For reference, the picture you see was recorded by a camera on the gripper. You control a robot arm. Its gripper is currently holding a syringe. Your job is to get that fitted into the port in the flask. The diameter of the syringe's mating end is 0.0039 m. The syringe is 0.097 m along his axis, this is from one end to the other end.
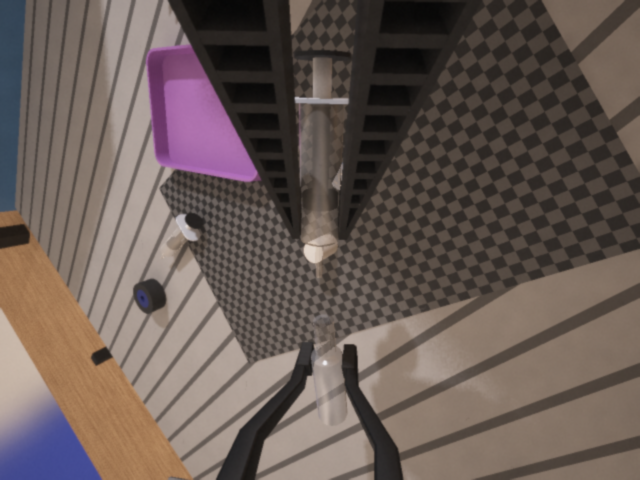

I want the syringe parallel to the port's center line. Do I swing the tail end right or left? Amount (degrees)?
left, 6°
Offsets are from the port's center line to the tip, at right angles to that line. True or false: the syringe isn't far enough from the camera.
False
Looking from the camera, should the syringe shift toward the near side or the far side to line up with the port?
Near side
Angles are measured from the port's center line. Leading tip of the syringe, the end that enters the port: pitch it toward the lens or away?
Toward the lens
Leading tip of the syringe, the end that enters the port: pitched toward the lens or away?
Away
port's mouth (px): [323, 320]
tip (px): [318, 276]
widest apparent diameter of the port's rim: 11 px
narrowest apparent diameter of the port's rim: 6 px
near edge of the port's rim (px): [323, 323]
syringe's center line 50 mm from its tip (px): [320, 180]
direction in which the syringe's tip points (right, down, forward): [-0.02, 0.90, 0.44]
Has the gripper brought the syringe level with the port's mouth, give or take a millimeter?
no
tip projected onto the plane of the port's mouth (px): [323, 316]
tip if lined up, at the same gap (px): [318, 279]
